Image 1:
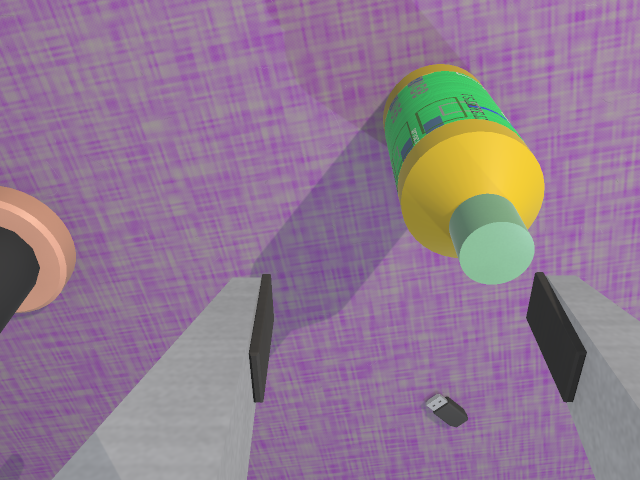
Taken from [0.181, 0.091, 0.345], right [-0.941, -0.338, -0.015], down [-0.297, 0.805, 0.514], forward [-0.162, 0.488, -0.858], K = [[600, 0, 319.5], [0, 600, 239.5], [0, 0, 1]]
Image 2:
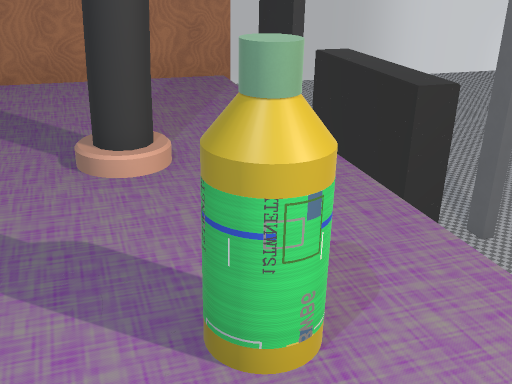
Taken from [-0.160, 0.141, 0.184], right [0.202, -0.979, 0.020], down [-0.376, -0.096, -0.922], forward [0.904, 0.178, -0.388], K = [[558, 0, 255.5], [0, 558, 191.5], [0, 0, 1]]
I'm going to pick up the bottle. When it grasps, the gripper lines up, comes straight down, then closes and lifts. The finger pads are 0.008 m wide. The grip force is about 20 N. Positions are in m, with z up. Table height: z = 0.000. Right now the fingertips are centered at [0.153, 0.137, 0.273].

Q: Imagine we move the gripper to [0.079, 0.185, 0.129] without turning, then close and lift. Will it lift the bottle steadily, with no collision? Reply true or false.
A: true

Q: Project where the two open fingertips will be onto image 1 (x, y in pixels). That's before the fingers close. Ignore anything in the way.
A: [438, 226] and [531, 225]

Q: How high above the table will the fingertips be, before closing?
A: 0.129 m

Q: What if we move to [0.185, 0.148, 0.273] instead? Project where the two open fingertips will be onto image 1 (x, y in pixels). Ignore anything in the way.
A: [47, 291] and [302, 290]

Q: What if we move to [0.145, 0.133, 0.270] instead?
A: [333, 278] and [586, 276]

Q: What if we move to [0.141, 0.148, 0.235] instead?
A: [326, 246] and [504, 245]
